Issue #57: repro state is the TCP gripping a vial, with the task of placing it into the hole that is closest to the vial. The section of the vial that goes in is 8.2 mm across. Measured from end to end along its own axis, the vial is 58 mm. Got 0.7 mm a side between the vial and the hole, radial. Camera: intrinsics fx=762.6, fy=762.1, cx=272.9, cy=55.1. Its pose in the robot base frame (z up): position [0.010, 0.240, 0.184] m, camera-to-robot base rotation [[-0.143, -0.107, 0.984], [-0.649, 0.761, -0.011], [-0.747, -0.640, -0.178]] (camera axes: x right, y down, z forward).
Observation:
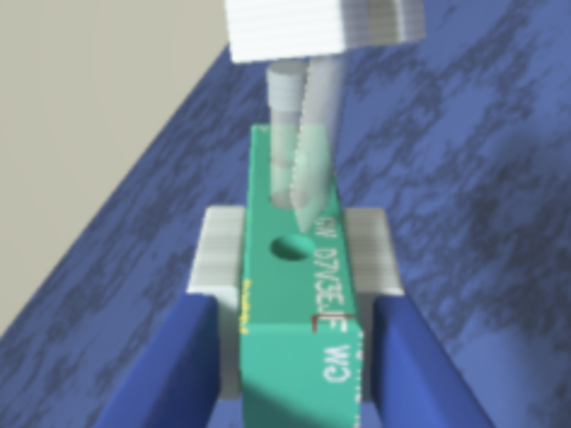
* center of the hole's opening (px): [292, 247]
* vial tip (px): [305, 230]
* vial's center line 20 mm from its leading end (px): [318, 140]
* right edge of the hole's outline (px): [316, 247]
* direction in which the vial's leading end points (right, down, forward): [-0.13, 0.97, 0.22]
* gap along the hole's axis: 2.2 mm
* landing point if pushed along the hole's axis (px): [305, 240]
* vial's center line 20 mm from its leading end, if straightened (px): [305, 143]
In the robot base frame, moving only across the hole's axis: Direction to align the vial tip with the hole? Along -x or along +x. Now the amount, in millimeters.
-x, 2.3 mm
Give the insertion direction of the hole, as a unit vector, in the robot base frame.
[0.22, 0.71, -0.67]
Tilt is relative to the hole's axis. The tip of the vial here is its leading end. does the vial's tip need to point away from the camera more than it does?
yes
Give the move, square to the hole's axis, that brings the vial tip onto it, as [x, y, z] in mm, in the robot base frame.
[-2.3, 2.4, 1.9]
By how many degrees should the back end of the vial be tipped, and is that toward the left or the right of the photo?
8°, toward the left.
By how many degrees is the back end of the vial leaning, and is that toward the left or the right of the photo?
8°, toward the right.
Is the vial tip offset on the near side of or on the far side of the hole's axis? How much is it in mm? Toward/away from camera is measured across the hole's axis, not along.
far side, 2.8 mm
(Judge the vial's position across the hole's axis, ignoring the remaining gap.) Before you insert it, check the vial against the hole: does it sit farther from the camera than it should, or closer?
Farther
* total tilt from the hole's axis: 10°
